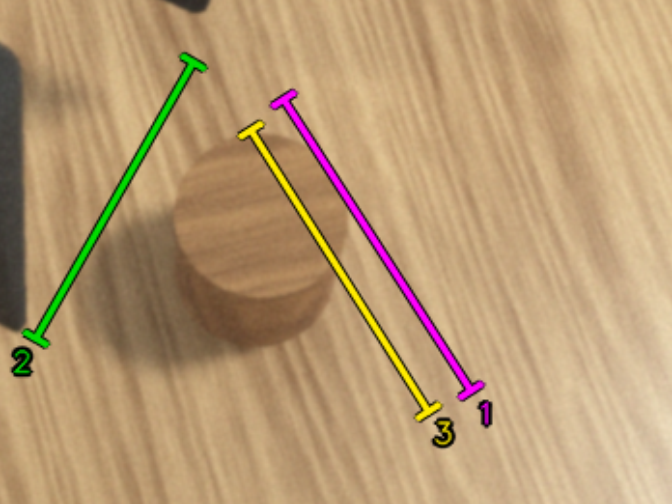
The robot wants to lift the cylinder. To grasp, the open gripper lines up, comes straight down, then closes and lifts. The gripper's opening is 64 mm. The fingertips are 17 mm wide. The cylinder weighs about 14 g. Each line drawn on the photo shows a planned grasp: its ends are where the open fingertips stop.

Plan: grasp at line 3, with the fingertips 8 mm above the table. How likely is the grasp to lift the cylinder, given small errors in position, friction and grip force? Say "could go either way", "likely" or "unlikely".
likely
